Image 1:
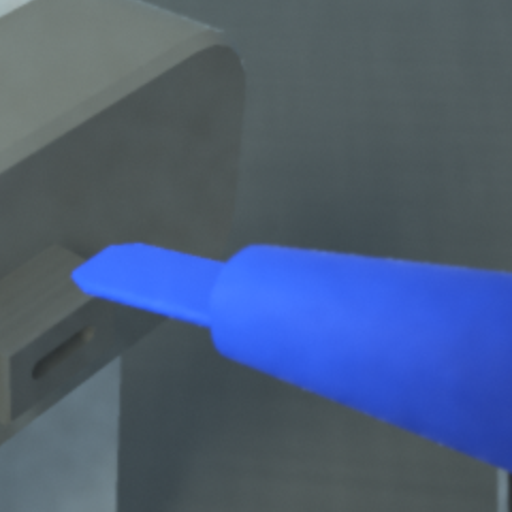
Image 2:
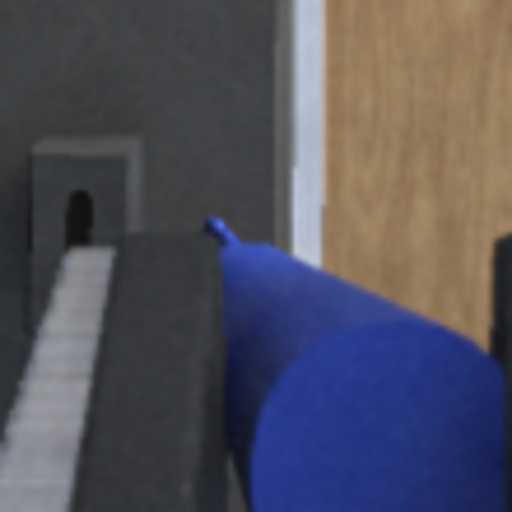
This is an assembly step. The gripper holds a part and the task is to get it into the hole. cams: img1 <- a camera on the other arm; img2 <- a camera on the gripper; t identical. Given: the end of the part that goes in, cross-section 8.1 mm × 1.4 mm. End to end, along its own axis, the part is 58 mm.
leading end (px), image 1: [93, 262]
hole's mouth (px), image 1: [63, 351]
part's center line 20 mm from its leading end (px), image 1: [278, 310]
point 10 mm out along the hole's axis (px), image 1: [145, 399]
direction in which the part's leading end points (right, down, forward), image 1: [-0.65, -0.22, 0.73]
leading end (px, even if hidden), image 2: [207, 261]
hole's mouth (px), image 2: [78, 242]
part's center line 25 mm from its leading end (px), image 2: [267, 329]
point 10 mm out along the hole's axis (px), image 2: [60, 266]
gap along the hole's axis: 2.7 mm
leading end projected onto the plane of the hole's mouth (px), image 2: [209, 254]
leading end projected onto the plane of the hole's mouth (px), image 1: [70, 251]
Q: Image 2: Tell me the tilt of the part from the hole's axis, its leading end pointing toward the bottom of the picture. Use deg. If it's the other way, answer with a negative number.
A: 0
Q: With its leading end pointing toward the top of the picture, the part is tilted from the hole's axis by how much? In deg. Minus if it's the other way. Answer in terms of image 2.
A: 0
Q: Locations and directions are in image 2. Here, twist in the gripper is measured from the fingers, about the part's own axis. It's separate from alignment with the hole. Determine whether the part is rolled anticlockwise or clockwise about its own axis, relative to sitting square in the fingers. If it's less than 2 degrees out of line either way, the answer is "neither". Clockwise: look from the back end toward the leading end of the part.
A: neither
